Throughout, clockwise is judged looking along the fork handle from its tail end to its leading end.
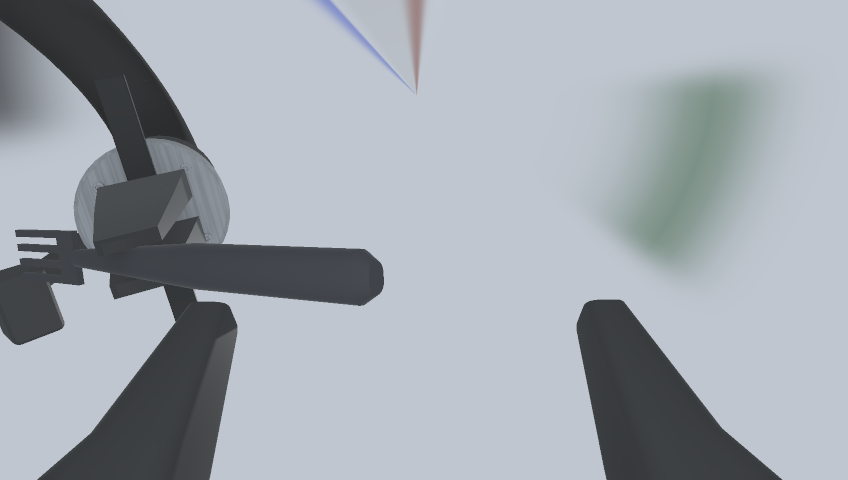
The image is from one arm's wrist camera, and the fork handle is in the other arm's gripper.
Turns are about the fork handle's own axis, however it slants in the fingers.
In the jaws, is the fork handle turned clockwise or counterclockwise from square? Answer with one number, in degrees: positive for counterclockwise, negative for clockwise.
11
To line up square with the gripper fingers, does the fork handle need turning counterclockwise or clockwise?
Clockwise
